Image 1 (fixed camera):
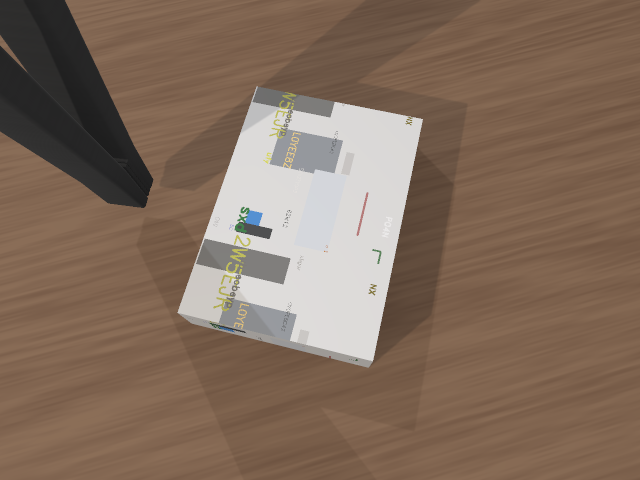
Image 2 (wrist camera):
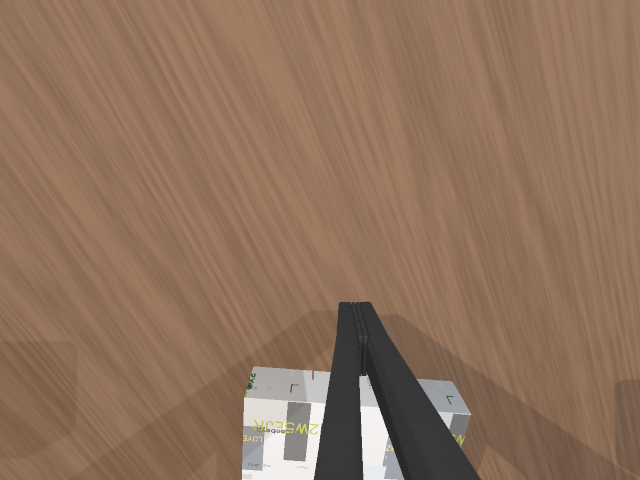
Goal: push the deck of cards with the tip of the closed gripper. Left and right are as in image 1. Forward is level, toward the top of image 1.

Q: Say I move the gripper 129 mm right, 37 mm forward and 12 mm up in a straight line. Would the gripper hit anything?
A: Yes
